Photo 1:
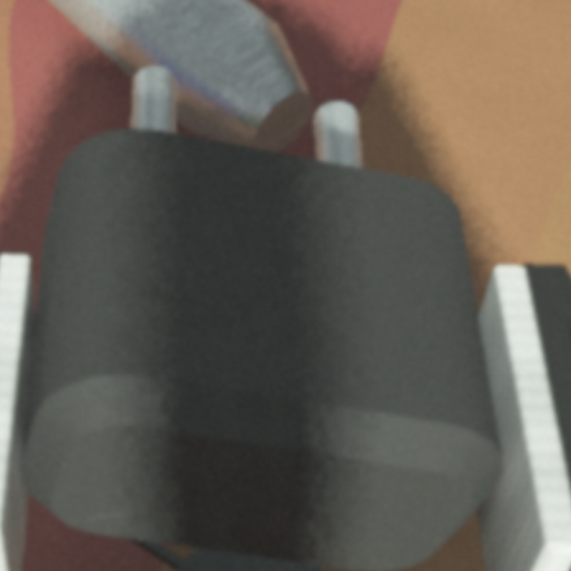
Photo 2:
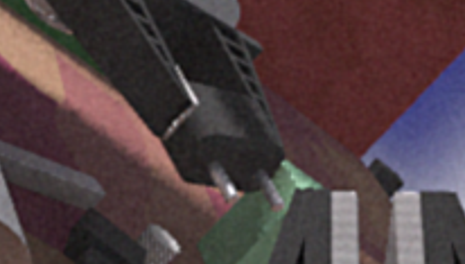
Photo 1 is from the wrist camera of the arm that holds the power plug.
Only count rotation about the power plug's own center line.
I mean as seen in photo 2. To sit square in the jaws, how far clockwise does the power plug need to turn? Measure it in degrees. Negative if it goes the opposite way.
+13
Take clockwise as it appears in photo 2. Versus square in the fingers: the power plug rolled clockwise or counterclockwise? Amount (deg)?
13° counterclockwise
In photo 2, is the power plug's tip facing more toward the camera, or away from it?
Toward
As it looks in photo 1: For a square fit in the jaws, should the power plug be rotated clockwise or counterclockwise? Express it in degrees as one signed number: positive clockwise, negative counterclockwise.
-13
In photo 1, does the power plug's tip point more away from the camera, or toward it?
Away
